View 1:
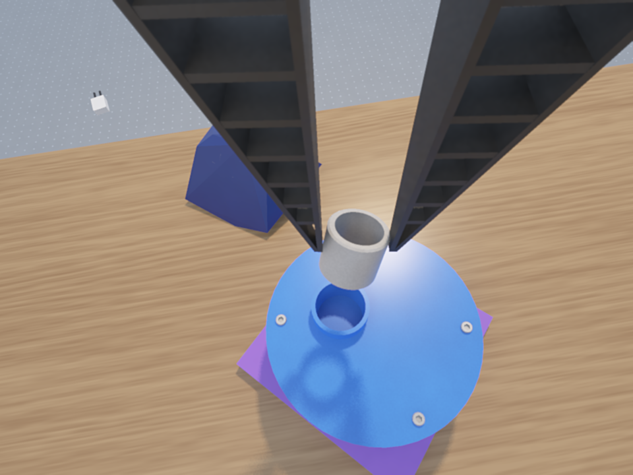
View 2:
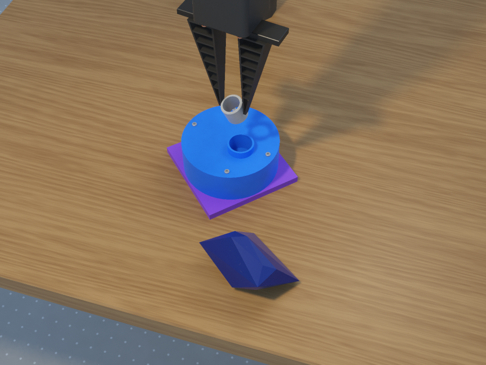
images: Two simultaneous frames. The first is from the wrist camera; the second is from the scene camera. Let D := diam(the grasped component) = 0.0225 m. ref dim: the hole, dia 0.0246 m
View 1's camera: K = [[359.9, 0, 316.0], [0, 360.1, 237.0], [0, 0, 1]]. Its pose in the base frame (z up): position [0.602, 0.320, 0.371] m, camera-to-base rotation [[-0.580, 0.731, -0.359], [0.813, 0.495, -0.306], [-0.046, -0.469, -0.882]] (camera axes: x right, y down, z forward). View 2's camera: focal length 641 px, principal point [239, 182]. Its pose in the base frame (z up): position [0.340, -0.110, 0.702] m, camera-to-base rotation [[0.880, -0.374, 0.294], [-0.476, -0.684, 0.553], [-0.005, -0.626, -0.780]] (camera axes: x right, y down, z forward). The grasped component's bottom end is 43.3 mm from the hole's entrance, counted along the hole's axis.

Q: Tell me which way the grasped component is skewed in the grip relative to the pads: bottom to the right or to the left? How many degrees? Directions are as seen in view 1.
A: 11° left
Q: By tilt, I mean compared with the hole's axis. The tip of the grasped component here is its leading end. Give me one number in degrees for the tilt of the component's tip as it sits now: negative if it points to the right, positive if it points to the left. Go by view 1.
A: +9°
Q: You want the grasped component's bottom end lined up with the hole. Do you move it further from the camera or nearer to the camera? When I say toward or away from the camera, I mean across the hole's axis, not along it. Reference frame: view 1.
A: Nearer
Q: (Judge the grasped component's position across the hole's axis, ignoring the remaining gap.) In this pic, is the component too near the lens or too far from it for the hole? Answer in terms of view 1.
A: Too far
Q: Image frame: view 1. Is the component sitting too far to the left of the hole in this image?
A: No
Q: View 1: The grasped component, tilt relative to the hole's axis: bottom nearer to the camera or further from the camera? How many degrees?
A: 20° nearer
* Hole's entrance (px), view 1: [340, 305]
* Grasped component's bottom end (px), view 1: [347, 266]
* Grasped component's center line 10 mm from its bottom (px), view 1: [353, 248]
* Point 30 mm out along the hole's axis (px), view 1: [341, 283]
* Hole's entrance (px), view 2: [240, 143]
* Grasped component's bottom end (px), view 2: [237, 114]
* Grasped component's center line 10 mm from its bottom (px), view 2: [234, 109]
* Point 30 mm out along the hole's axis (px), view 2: [240, 123]
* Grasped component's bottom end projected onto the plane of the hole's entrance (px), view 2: [237, 143]
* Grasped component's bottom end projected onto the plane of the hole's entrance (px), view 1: [345, 301]
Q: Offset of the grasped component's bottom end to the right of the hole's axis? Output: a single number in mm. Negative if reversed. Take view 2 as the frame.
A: -2.9
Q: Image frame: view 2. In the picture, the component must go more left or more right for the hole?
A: More right
